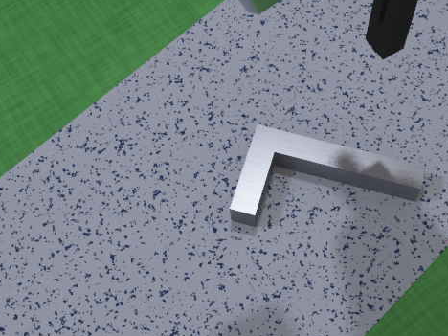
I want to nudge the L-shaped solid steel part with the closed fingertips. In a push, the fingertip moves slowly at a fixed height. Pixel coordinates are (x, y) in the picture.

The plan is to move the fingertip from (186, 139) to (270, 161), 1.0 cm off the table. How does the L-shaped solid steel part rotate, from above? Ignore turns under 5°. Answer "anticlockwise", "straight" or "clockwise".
straight
